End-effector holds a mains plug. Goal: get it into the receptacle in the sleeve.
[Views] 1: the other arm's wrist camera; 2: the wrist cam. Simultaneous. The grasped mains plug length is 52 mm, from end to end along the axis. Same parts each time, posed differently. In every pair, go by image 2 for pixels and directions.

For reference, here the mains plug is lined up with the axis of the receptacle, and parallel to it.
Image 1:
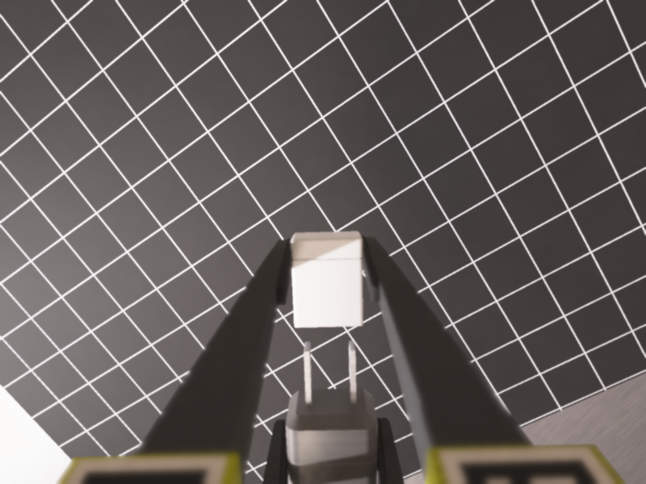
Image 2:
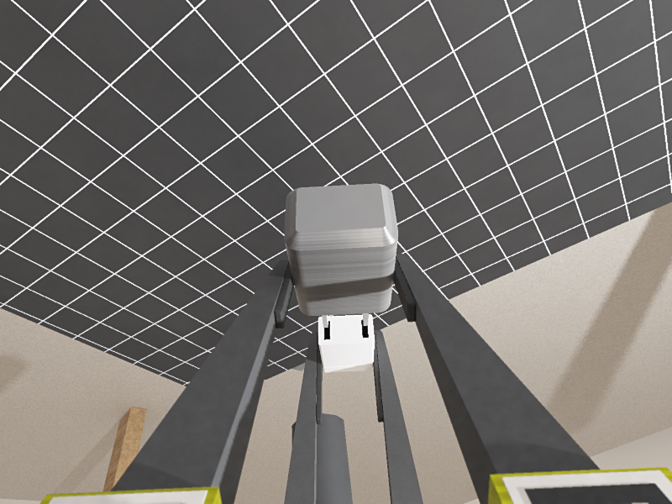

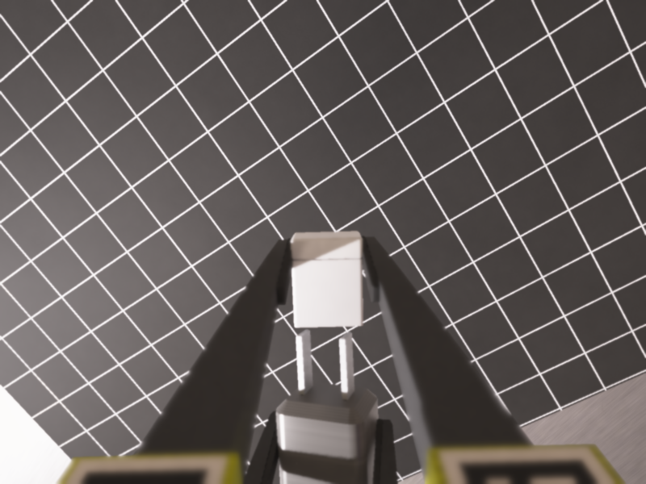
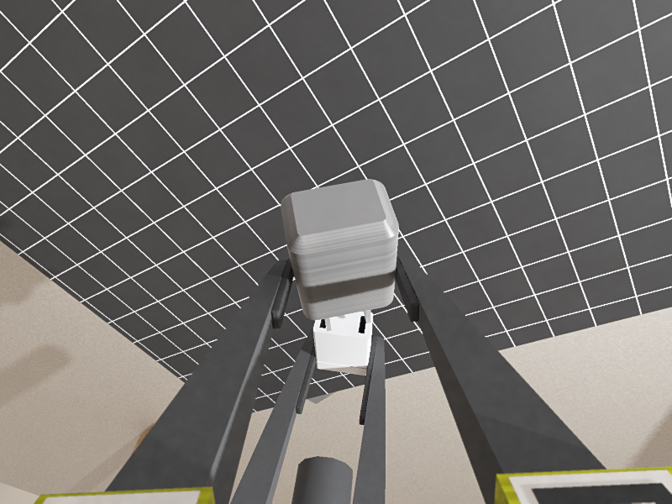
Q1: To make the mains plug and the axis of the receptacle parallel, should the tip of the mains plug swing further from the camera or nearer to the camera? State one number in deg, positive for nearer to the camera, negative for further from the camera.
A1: 7

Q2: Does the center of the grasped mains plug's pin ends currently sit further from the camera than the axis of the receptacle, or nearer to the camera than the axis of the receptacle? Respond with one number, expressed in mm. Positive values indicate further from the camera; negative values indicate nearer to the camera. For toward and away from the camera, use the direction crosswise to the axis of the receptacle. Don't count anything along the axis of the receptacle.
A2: -1.4

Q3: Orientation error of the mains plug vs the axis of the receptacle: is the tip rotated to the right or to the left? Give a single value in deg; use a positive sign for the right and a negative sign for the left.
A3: 2
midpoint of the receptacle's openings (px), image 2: (343, 322)
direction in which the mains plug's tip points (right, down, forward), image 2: [0.06, 0.61, 0.79]

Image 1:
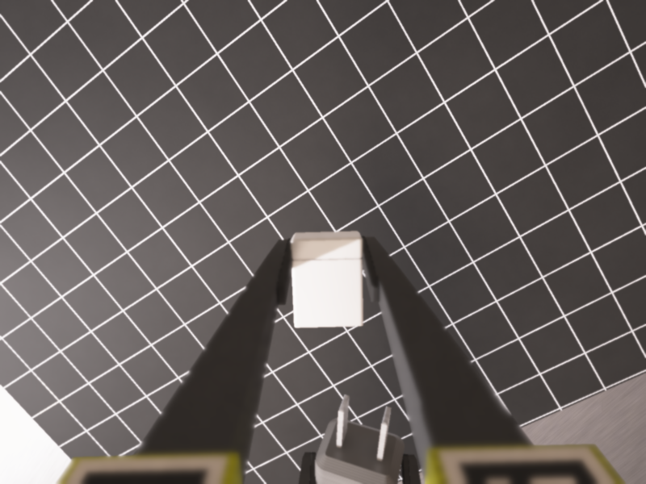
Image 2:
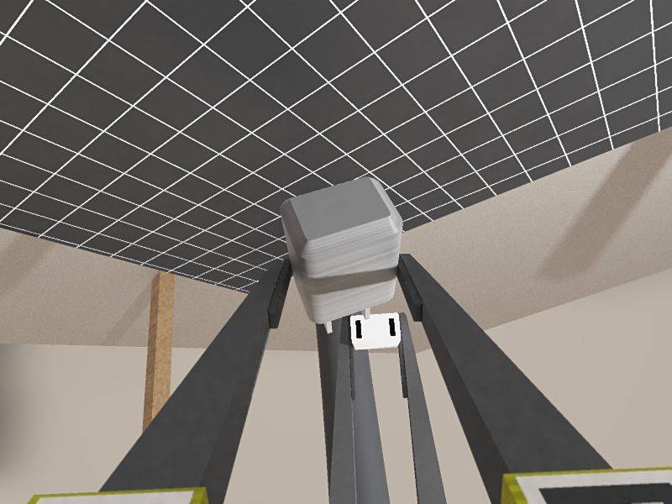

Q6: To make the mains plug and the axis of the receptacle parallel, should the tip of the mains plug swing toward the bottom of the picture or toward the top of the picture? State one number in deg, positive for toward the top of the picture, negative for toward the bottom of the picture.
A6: 19

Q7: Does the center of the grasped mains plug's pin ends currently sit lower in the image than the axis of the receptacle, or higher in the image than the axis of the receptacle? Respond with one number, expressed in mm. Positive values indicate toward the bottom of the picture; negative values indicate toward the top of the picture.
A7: 0.7

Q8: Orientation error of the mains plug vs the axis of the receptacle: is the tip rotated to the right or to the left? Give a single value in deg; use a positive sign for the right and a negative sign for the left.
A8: -2
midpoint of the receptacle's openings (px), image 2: (375, 328)
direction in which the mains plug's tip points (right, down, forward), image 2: [0.04, 0.60, 0.80]

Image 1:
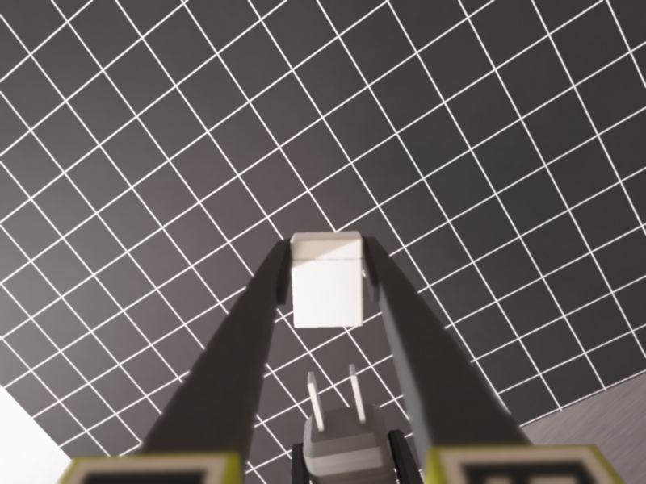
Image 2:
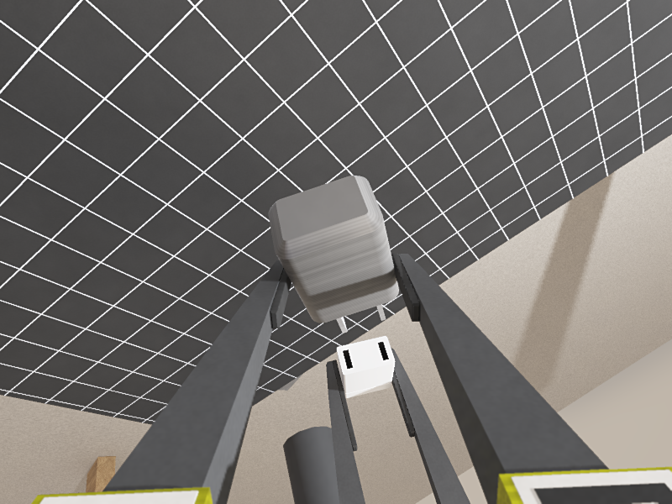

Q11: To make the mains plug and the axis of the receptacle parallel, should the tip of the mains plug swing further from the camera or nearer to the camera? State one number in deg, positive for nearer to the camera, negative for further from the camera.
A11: -1

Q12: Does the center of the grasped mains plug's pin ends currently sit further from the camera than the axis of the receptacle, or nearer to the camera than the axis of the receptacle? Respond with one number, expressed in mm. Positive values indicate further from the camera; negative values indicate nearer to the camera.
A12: 4.1

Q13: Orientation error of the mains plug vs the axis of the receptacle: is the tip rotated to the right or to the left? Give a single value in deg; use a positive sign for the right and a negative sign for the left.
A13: 11
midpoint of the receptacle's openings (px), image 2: (365, 354)
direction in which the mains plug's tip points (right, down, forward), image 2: [0.23, 0.60, 0.77]
